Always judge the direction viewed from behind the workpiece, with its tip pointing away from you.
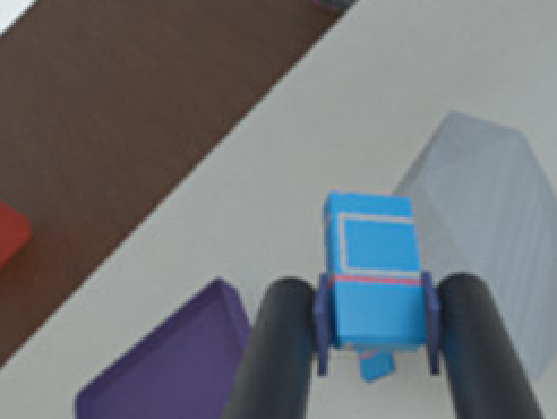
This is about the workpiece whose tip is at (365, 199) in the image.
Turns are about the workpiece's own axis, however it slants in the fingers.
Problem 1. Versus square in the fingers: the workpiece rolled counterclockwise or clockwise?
clockwise
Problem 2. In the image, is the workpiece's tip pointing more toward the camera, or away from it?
away
